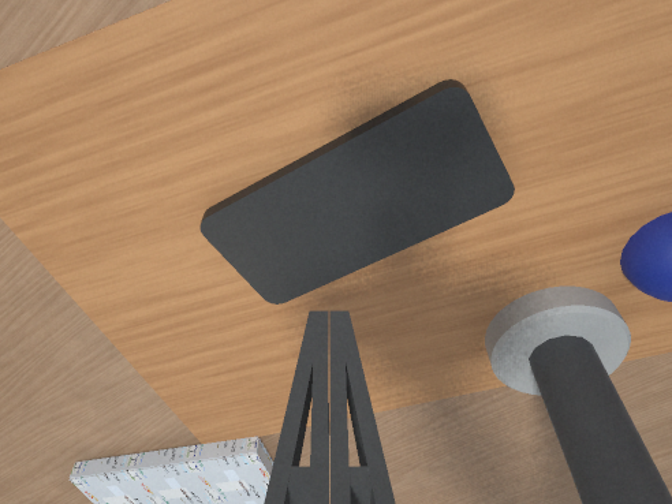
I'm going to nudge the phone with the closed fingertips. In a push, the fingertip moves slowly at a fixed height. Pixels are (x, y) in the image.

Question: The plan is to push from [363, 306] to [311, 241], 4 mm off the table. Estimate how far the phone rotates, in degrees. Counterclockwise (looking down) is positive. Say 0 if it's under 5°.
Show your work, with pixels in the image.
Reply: In the image, it goes mostly up.
The center of mass is at [352, 206].
The push's line passes left of the center of mass.
Pushing up, left of the center of mass, turns it clockwise.
Answer: -18
